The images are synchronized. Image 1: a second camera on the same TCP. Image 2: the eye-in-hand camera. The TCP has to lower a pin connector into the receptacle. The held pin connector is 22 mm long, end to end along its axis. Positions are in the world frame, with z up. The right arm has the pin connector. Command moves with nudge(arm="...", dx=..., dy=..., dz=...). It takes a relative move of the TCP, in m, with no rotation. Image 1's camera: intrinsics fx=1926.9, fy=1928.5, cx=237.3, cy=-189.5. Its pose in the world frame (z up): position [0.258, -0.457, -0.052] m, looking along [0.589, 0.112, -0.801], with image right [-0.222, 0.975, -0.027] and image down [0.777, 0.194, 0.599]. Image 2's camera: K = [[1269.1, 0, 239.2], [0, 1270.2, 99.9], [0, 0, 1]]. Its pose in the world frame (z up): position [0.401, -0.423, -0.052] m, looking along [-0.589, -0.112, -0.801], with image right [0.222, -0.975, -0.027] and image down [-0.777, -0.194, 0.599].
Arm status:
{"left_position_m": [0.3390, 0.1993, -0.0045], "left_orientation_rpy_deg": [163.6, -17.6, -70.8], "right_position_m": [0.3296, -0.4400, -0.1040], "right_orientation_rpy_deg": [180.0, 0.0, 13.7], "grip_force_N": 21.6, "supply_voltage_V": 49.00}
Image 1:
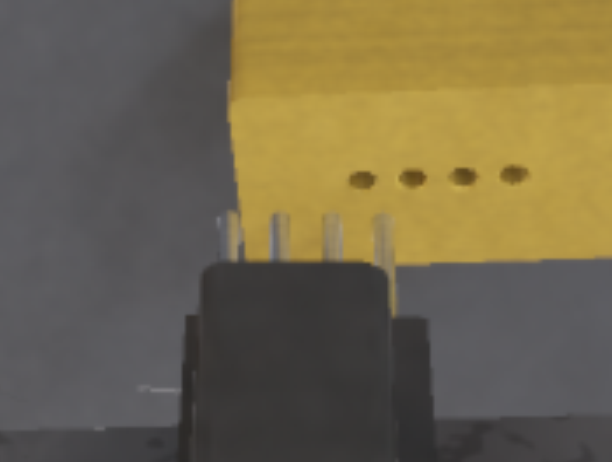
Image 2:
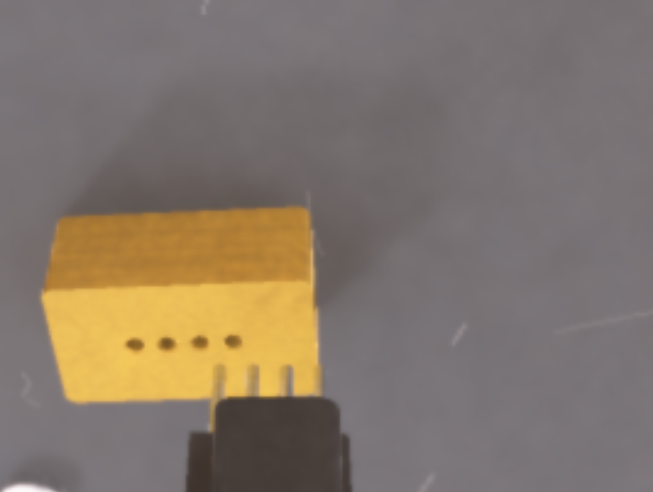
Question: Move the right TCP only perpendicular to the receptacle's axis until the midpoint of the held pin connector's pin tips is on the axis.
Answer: nudge(arm="right", dx=-0.0017, dy=0.0064, dz=0.0000)
